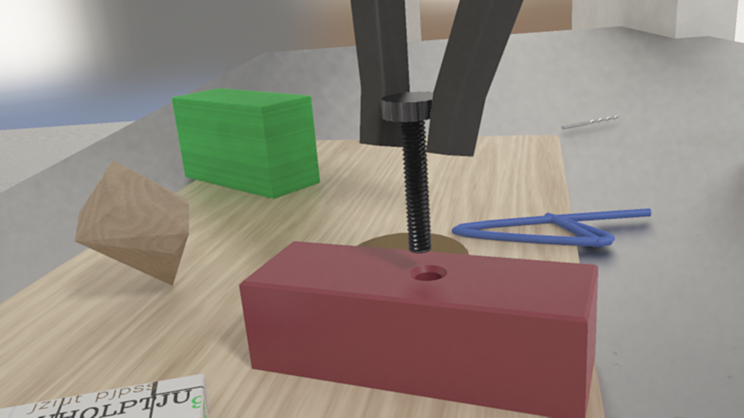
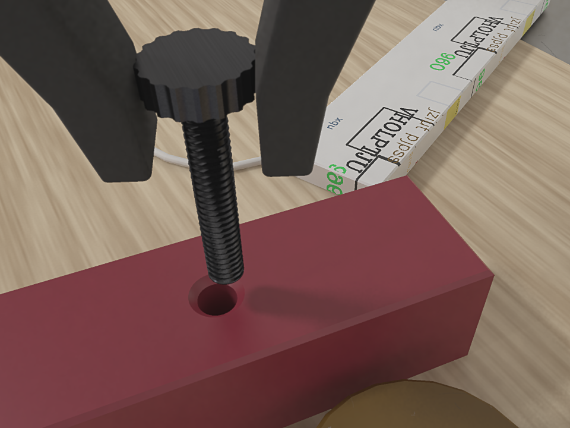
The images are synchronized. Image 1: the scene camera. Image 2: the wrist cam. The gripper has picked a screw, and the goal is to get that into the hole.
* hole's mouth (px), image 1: [428, 272]
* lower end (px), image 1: [420, 249]
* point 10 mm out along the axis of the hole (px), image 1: [426, 244]
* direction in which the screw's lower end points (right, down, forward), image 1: [0.08, 0.94, 0.32]
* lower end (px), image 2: [226, 271]
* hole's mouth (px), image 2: [216, 294]
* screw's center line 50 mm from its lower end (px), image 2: [195, 58]
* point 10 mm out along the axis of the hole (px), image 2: [211, 264]
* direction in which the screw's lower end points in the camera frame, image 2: [0.02, 0.73, 0.69]
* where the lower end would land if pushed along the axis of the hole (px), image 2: [229, 294]
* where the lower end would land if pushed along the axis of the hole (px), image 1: [421, 270]
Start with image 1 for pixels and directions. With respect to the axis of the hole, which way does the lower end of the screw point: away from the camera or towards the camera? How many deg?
0.0°
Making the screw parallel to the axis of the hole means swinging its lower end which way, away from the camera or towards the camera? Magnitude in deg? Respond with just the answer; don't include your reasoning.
0.0°
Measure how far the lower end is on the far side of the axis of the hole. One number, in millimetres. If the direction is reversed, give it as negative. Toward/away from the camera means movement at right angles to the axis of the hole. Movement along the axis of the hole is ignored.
2.0
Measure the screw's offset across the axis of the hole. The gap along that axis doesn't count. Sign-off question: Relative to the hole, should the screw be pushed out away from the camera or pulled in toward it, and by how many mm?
In toward the camera, 2.0 mm
